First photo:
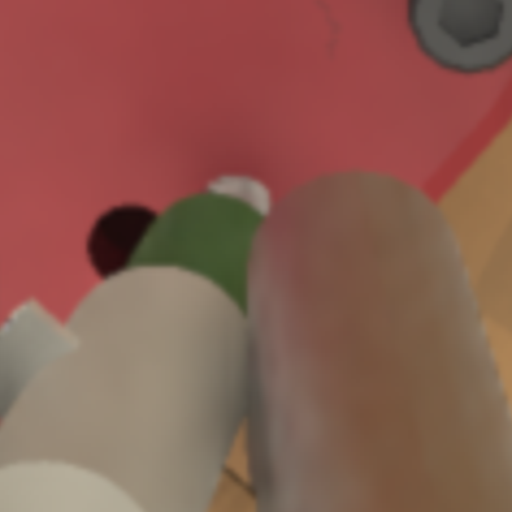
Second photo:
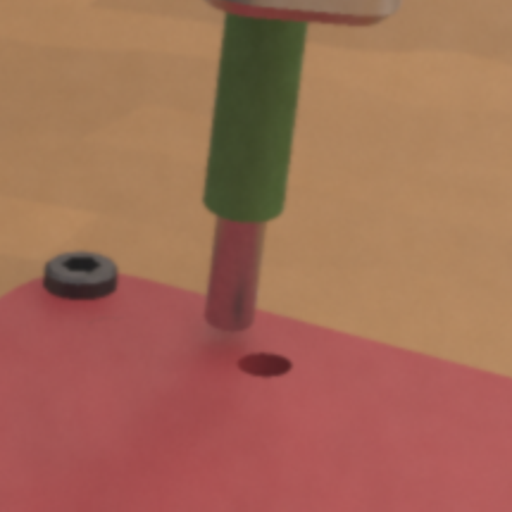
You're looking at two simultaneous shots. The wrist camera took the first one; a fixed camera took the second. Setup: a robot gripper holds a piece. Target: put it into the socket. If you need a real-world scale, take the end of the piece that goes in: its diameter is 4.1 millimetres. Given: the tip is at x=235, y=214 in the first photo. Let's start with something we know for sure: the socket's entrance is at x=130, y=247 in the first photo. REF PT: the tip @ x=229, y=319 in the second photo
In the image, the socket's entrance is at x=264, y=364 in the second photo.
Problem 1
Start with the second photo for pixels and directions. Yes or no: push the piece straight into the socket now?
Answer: No. Swing the piece's rear end 4° left and 5° to the far side, pivoting on its tip. Move the piece 3 mm right and 5 mm to the near side. Then slide it straight in.
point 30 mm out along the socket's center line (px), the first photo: x=102, y=366
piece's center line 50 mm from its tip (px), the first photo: x=93, y=489
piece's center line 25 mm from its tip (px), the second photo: x=263, y=40
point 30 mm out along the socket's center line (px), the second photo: x=285, y=11
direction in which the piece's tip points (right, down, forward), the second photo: [-0.15, 0.93, 0.34]
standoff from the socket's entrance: 2 mm
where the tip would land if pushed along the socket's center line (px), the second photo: x=228, y=338
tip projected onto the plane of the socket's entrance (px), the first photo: x=235, y=209
